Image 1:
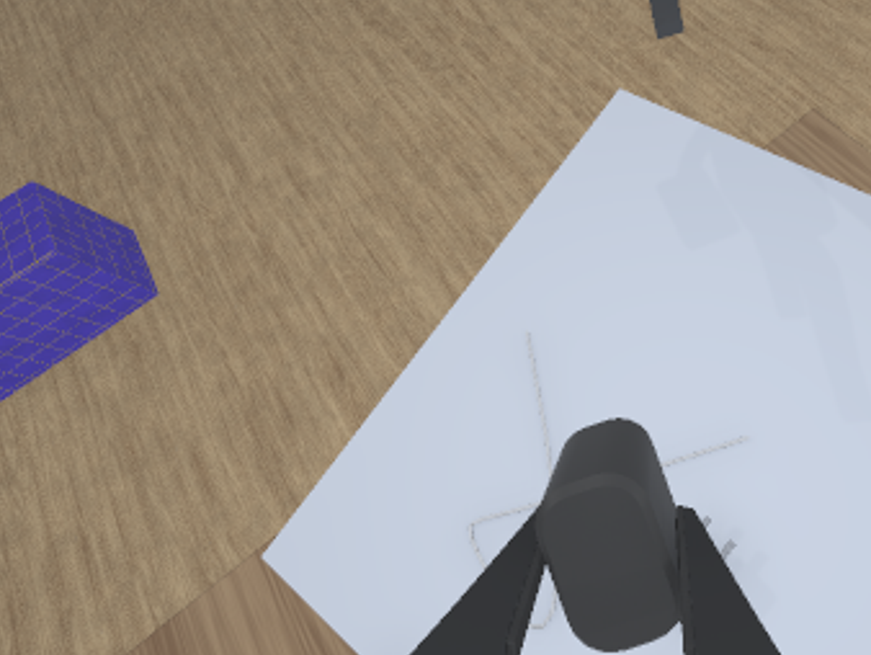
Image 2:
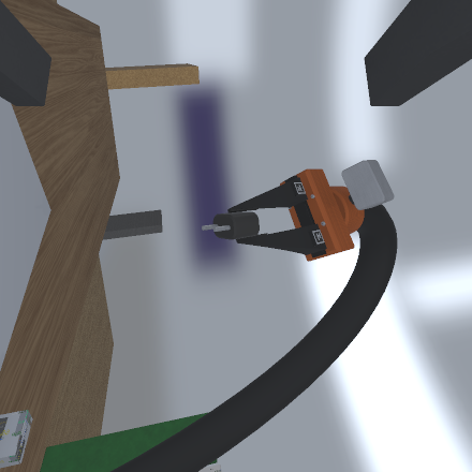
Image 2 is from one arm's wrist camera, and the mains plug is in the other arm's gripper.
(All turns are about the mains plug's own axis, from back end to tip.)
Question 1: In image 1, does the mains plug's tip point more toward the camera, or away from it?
away
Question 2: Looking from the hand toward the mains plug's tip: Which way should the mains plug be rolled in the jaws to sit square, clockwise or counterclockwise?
clockwise
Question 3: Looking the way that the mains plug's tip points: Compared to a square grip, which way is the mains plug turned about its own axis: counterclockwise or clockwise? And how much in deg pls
20° counterclockwise
